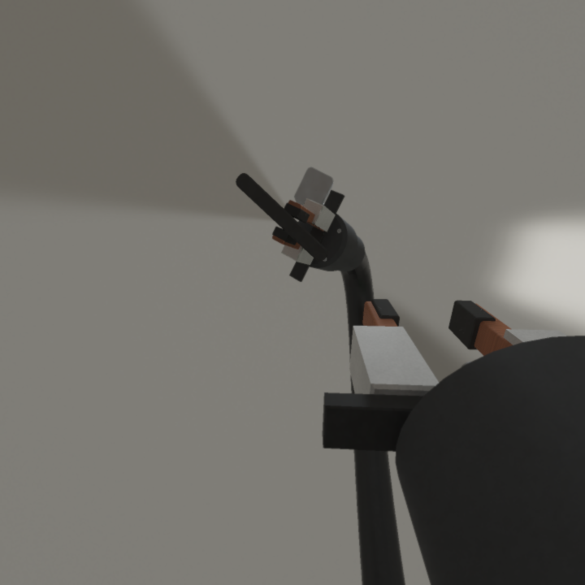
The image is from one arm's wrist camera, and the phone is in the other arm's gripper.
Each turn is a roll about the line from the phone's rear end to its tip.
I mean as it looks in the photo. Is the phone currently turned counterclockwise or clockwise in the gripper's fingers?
clockwise
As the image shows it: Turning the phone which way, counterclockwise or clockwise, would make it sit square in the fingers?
counterclockwise
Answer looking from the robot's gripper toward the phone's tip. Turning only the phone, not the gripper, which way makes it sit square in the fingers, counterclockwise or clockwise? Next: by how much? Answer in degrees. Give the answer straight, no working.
17 deg clockwise
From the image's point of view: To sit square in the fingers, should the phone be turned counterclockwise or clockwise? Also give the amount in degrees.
17 deg counterclockwise
